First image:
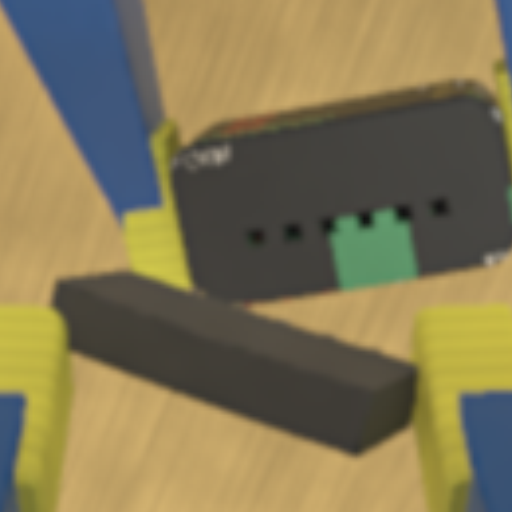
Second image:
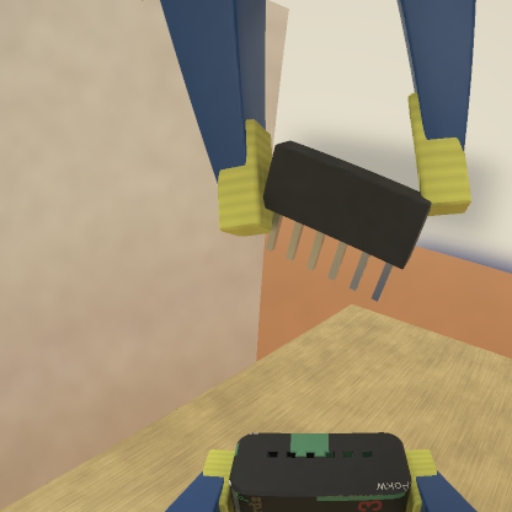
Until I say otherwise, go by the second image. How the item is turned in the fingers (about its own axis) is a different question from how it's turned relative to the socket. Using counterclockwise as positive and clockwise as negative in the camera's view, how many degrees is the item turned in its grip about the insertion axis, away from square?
-15°

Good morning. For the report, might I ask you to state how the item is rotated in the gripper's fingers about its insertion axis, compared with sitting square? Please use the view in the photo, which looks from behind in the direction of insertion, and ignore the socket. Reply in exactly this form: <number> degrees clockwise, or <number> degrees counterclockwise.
15 degrees clockwise

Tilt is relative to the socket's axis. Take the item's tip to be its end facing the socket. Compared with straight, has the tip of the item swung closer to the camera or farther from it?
farther

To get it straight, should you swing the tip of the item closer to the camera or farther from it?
closer

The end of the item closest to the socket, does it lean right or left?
It leans left.

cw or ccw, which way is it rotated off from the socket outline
cw

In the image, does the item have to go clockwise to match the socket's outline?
No.

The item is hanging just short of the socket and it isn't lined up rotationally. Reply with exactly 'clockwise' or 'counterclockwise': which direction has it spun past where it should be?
clockwise
